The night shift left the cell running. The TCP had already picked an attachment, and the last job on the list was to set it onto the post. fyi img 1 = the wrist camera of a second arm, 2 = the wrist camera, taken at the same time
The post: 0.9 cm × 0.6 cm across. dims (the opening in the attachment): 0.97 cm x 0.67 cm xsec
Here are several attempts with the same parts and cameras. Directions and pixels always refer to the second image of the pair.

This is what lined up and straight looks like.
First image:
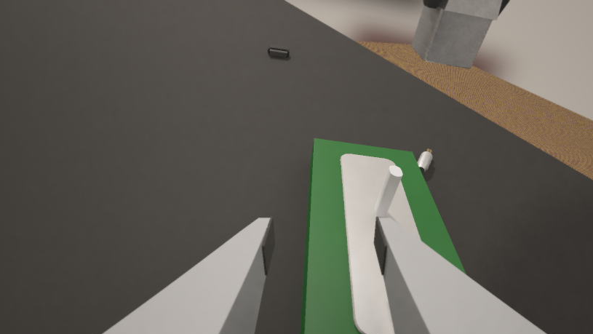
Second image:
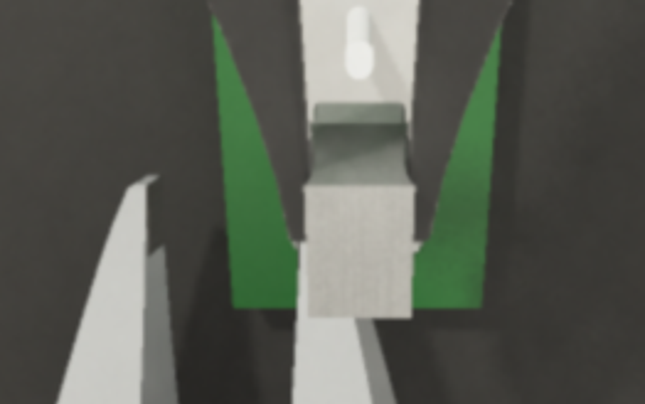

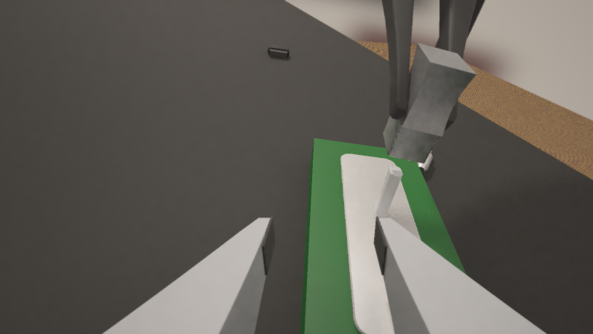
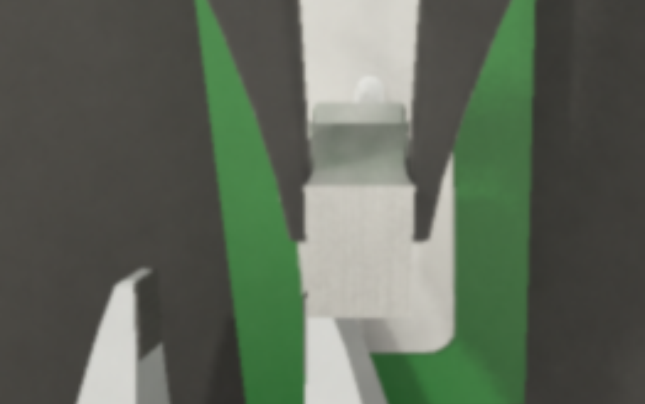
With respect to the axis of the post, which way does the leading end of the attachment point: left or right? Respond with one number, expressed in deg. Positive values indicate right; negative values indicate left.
-4
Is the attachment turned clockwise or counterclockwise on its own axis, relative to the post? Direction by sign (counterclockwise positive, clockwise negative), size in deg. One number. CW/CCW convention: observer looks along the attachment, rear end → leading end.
-3
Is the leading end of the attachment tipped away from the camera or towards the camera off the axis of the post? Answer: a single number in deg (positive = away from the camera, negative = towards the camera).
-1
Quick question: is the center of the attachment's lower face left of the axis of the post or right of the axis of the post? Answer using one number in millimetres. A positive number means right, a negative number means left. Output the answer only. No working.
0
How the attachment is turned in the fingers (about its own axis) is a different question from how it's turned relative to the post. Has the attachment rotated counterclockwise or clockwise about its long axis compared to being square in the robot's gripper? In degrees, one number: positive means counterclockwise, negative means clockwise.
0
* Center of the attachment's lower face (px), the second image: (359, 151)
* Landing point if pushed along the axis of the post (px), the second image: (363, 130)
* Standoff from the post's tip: 11 mm

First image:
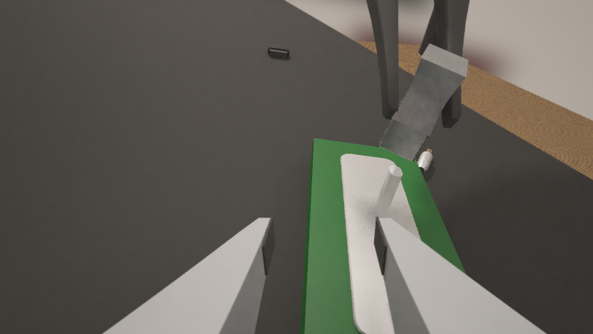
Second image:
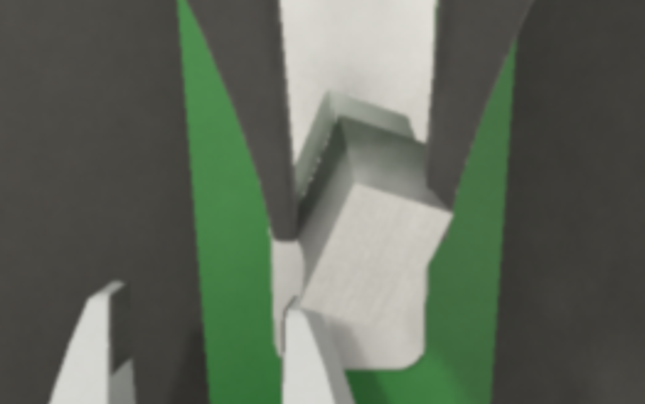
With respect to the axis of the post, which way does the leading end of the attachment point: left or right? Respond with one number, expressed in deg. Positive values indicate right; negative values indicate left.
-6
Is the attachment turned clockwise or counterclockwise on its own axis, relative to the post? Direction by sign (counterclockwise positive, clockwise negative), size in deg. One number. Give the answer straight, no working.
-22
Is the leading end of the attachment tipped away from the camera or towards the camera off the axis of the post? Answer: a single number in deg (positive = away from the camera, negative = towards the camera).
-5
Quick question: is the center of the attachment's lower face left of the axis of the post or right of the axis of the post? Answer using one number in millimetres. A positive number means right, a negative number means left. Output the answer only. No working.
0
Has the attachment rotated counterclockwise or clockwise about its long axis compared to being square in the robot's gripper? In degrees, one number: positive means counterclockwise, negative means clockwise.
-23
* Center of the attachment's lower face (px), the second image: (349, 148)
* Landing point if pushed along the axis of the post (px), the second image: (349, 128)
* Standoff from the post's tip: 11 mm

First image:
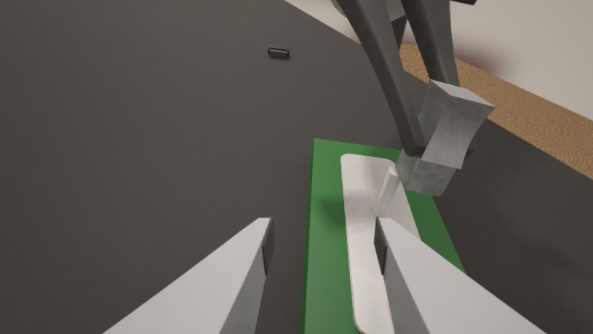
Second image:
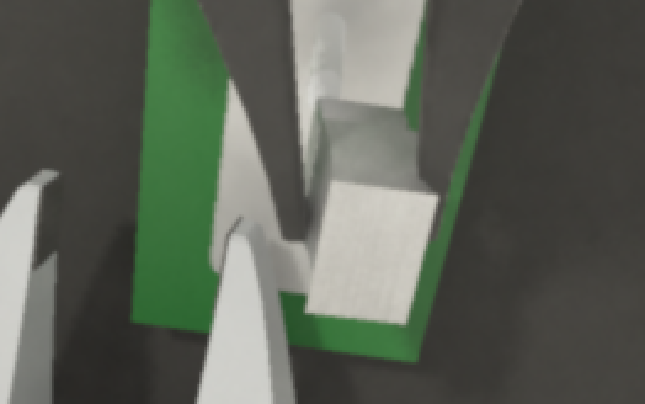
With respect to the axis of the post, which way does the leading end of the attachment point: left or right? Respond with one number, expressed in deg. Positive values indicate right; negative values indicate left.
-5
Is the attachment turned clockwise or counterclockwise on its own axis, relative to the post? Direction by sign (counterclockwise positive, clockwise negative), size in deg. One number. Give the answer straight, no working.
-1
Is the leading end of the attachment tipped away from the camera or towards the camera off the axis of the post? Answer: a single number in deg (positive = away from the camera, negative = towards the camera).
+5
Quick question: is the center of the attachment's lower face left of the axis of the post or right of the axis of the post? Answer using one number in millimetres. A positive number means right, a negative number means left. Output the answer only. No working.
+6
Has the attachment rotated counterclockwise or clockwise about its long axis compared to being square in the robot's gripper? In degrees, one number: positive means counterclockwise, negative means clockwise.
-11
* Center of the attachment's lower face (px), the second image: (351, 151)
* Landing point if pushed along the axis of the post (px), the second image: (351, 145)
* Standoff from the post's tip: 2 mm

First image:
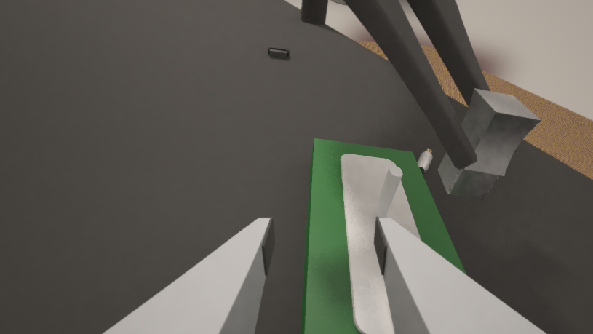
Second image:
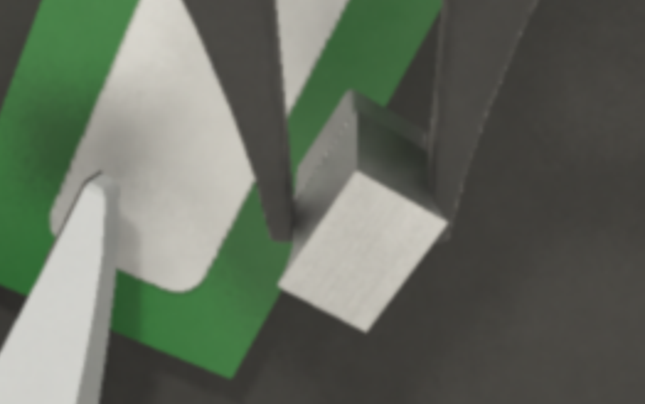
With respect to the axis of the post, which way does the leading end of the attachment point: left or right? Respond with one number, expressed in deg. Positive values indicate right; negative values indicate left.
0
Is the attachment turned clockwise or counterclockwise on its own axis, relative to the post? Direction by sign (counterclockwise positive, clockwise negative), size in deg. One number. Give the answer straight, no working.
-4
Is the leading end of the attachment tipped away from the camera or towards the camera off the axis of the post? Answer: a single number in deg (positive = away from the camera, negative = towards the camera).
0
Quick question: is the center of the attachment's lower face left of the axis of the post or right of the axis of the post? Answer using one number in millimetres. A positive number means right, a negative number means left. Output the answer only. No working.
+27
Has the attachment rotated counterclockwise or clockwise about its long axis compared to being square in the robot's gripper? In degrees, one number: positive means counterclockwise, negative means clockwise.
-32
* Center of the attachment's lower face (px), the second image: (360, 151)
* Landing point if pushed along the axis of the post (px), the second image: (360, 150)
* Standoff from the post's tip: 0 mm

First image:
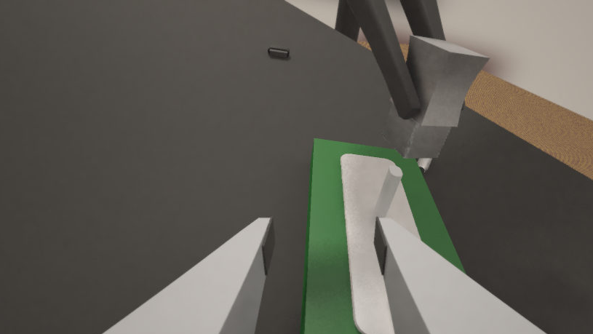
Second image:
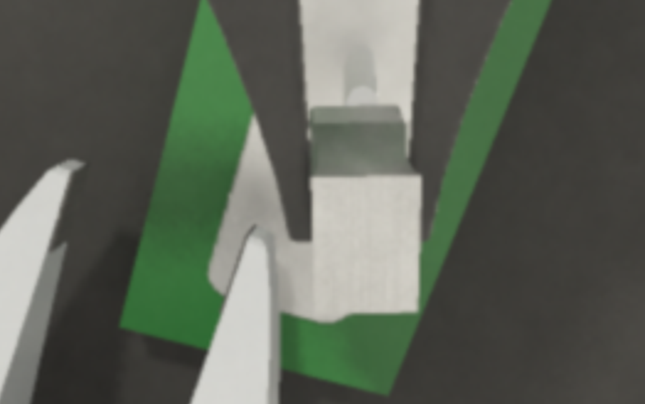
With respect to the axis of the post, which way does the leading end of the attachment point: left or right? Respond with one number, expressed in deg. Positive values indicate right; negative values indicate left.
-2
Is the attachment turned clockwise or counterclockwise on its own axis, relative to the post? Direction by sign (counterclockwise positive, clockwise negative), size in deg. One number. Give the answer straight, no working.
+18
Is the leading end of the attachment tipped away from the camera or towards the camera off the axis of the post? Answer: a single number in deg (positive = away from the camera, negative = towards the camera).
+2
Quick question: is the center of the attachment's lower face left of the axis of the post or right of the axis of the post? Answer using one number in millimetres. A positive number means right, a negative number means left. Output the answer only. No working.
-1
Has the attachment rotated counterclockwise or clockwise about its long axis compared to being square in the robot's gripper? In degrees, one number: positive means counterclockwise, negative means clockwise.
0
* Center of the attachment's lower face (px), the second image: (355, 155)
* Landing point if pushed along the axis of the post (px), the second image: (354, 124)
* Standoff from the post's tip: 16 mm
